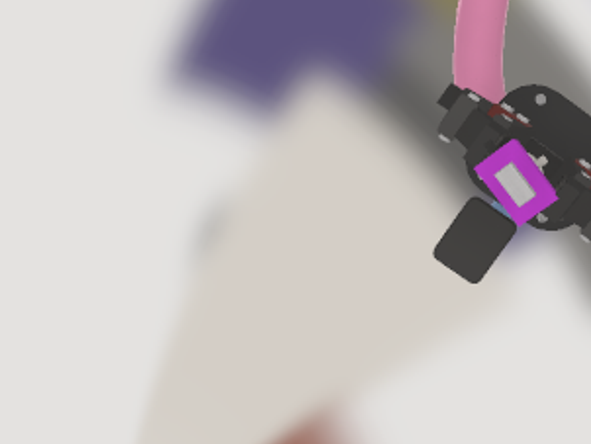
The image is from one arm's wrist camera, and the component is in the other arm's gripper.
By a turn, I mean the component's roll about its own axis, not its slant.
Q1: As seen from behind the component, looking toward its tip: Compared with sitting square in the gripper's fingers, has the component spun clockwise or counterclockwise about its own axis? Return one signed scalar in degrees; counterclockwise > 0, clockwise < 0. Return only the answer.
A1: +17
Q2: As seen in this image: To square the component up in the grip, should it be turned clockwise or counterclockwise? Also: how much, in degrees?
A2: 17° counterclockwise
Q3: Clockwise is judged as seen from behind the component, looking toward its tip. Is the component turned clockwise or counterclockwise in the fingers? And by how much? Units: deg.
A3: 17° counterclockwise
